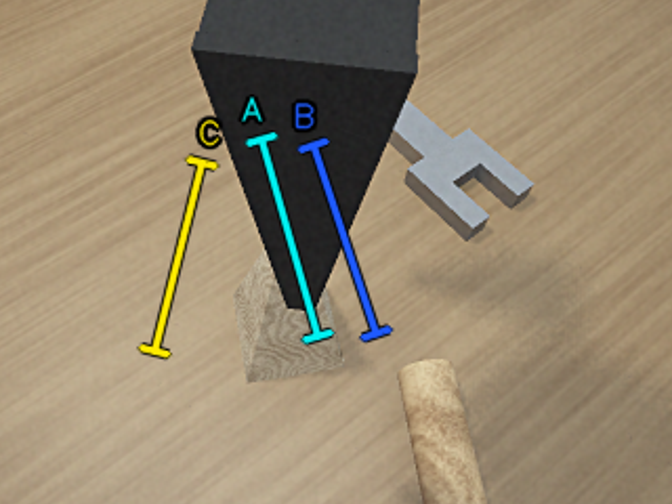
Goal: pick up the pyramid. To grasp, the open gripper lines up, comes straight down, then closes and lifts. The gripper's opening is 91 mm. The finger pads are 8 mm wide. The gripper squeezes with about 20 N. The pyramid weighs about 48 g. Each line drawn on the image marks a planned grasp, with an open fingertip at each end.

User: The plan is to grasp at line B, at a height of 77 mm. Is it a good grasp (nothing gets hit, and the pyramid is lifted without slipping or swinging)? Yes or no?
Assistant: No
